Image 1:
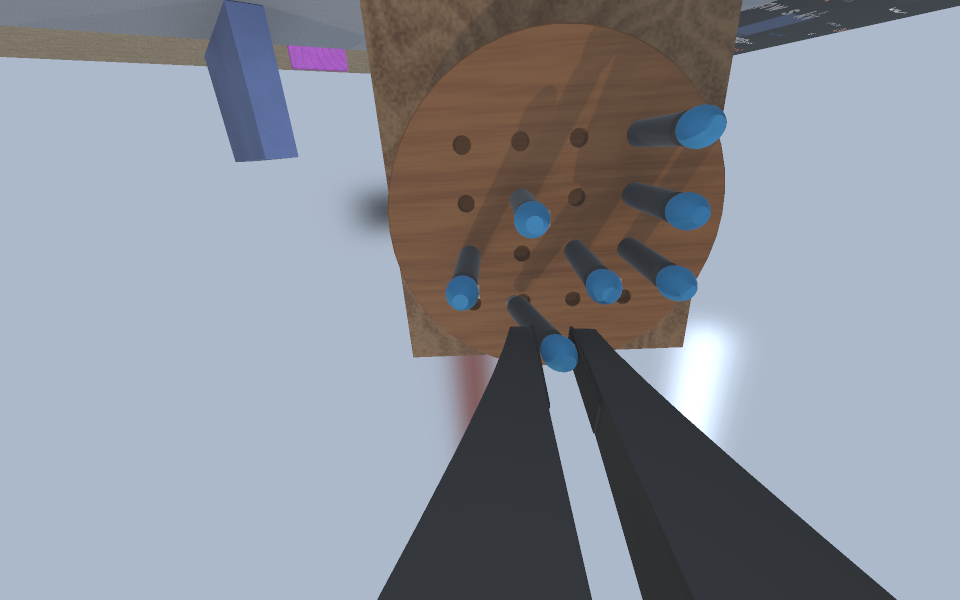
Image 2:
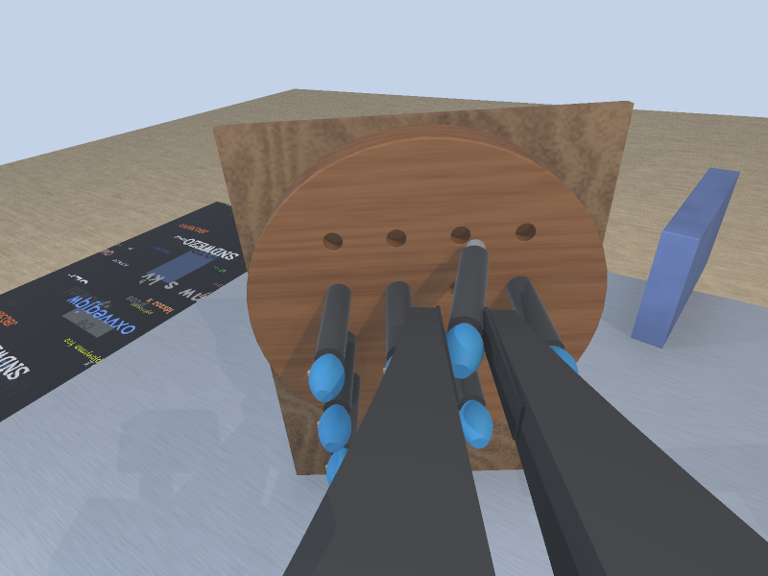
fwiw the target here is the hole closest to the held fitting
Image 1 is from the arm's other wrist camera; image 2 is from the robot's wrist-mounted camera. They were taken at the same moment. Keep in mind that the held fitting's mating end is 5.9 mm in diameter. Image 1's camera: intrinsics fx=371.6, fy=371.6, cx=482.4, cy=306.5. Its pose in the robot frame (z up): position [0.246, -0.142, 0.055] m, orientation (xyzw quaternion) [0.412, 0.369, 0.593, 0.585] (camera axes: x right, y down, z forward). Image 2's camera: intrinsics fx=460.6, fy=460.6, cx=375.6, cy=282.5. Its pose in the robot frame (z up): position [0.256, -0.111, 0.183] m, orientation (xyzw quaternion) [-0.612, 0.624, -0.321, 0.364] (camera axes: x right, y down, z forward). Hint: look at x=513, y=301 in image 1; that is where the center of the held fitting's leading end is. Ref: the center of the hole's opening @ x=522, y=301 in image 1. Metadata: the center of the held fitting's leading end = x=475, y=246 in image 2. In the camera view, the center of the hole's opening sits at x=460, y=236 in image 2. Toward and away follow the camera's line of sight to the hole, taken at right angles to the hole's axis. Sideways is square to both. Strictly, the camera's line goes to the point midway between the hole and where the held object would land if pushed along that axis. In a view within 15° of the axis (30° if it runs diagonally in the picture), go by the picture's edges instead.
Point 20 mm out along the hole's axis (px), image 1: x=527, y=321
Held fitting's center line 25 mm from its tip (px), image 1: x=532, y=323
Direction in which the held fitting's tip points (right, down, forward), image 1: [-0.20, -0.32, 0.93]
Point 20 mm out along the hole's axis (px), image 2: x=470, y=266
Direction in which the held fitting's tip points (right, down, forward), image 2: [0.24, -0.57, 0.79]
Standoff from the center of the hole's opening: 4.5 mm
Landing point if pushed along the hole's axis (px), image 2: x=473, y=240
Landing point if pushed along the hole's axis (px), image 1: x=512, y=297

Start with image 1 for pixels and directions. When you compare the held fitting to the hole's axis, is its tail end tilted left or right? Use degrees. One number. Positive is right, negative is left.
+13

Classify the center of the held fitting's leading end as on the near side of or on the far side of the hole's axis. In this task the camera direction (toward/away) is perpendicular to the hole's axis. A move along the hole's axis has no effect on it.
Near side

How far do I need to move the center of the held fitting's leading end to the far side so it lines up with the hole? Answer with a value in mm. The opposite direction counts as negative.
+2.4

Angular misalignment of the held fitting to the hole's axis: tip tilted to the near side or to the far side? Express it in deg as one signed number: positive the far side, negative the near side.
+1
